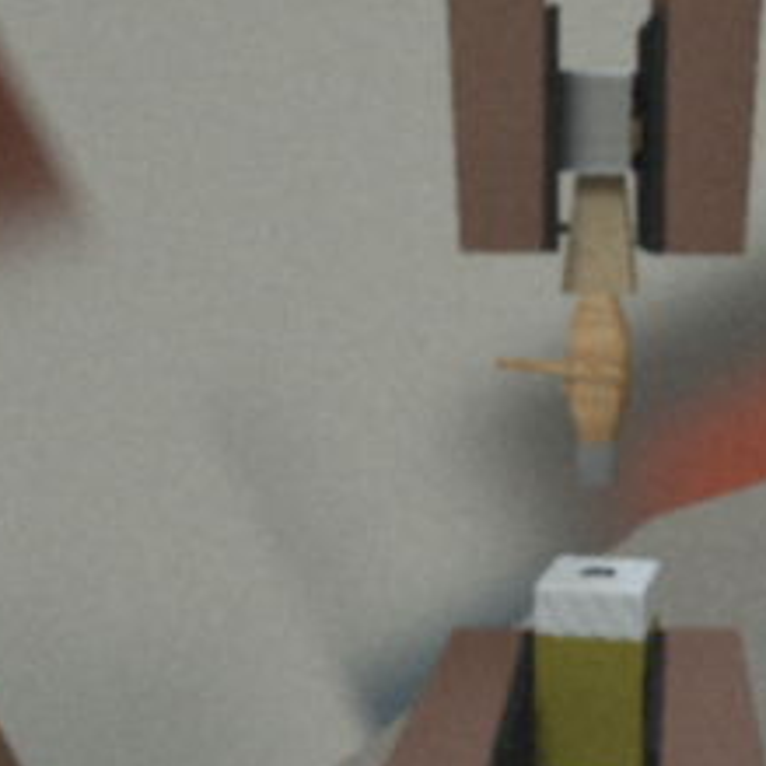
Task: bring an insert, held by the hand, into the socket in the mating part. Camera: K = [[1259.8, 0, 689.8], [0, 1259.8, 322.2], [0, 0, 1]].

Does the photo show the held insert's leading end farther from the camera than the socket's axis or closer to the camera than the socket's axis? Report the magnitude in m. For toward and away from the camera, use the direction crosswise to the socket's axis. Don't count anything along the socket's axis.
0.0024 m closer
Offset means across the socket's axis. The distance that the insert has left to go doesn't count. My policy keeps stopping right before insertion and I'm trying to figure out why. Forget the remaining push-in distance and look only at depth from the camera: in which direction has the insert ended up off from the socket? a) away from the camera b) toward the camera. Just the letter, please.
b
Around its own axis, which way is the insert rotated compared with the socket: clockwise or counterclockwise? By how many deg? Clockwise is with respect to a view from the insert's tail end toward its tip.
Unclear from this view: somewhere between 18° clockwise and 29° counterclockwise. A closer look or another angle would help.
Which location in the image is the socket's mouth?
x=599, y=571
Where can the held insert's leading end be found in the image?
x=597, y=484
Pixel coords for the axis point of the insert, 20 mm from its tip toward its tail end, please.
x=599, y=321
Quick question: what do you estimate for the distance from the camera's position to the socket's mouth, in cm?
16.0 cm
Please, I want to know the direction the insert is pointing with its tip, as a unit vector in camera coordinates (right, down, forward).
[-0.02, 0.99, 0.11]
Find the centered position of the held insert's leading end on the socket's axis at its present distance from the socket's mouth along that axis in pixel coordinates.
x=599, y=479
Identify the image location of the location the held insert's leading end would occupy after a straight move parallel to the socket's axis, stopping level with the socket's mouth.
x=597, y=577
